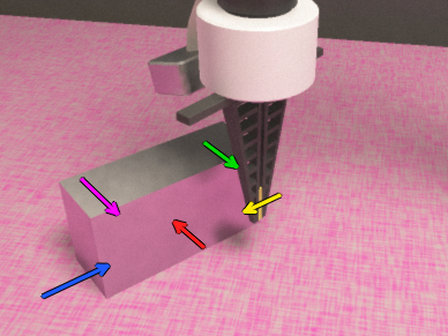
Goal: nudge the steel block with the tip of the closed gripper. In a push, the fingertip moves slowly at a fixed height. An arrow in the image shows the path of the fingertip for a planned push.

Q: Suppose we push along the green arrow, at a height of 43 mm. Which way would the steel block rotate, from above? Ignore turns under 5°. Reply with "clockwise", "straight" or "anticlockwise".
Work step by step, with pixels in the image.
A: The push goes from (205, 143) to (236, 166).
In the image, it goes mostly right.
The center of mass is at (168, 203). Projected to the push's height, it's at (168, 196).
The push's line passes above the center of mass.
Pushing right, above the center of mass, turns it clockwise.
Answer: clockwise
